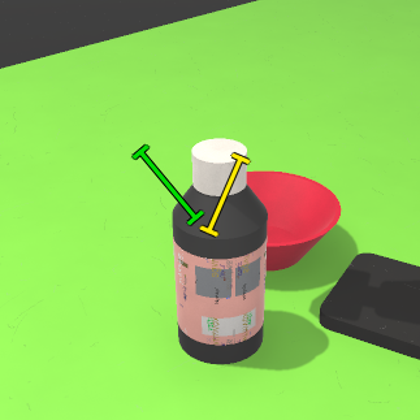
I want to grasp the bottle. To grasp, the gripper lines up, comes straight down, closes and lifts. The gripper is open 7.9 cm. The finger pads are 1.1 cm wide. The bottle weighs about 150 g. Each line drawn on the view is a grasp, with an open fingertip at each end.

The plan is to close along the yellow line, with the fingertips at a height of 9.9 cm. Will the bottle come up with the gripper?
Yes.
